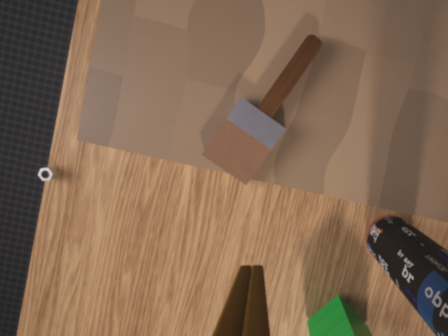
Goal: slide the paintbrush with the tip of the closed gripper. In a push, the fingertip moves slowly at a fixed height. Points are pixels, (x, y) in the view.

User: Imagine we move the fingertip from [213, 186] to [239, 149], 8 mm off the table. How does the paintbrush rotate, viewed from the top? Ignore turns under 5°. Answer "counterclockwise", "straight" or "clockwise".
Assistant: straight
